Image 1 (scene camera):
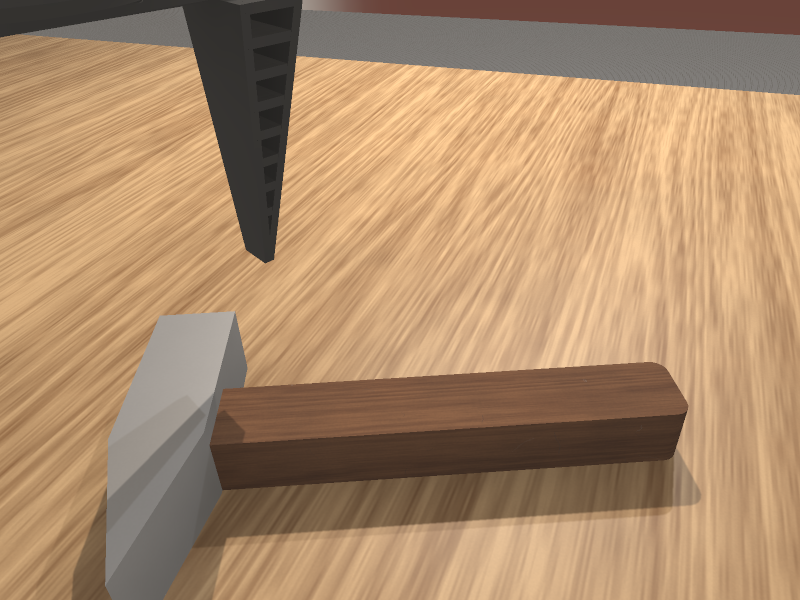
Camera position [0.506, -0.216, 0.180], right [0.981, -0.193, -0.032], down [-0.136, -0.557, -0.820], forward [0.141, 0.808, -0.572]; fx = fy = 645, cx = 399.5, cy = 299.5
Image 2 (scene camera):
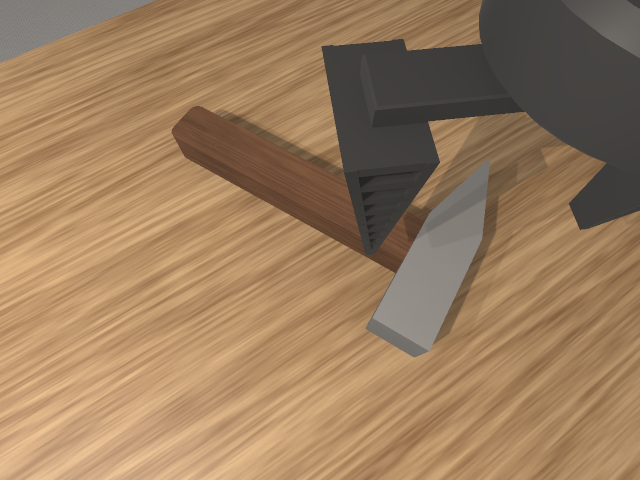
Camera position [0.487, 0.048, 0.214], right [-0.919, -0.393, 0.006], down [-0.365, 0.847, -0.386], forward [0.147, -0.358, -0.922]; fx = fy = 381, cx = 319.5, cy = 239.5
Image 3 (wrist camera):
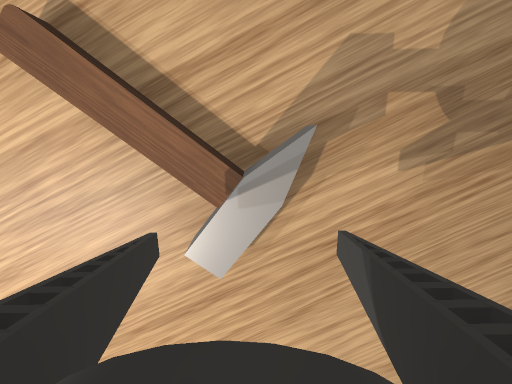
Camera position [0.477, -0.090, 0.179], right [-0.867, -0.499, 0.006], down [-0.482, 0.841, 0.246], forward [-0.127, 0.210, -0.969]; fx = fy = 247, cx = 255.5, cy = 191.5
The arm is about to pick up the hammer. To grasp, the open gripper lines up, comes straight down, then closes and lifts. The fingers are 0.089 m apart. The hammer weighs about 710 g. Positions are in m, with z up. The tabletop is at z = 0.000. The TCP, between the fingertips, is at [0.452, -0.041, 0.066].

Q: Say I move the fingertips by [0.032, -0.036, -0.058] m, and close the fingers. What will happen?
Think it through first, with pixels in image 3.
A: Open fingertips: [169, 142] and [301, 141]
Their height above the table: 0.009 m
Way in: a finger hits the hammer at [314, 132].
Answer: A finger hits the hammer on the way in.

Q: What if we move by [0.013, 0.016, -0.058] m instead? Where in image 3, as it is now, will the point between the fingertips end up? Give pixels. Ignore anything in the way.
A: [224, 216]

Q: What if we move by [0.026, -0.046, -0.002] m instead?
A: [247, 133]

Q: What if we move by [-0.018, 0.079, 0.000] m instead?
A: [208, 367]

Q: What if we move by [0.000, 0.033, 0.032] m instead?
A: [204, 345]

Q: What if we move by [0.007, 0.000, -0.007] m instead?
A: [236, 231]

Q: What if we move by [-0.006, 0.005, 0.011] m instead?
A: [253, 268]

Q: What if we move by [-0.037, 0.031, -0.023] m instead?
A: [276, 293]
